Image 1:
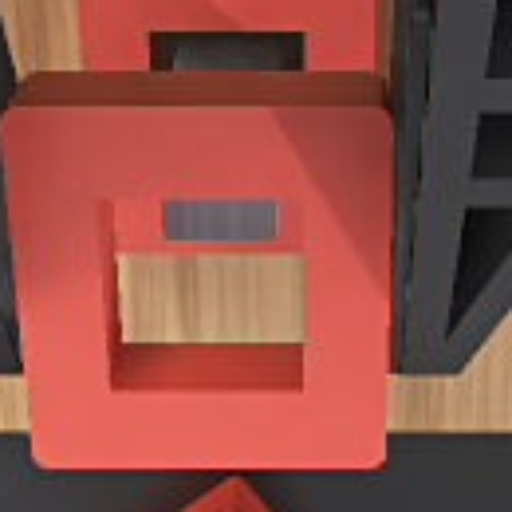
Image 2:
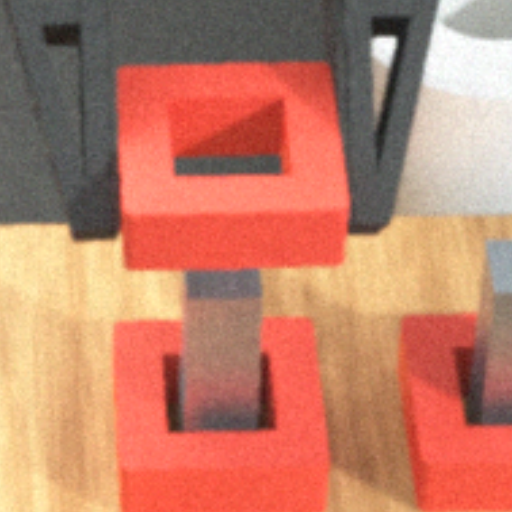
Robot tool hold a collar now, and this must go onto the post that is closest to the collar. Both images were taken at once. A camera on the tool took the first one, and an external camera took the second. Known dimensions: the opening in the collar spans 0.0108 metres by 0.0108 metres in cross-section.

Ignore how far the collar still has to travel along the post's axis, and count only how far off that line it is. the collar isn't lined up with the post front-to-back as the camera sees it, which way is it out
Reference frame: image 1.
back, away from the camera

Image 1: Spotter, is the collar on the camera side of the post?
No
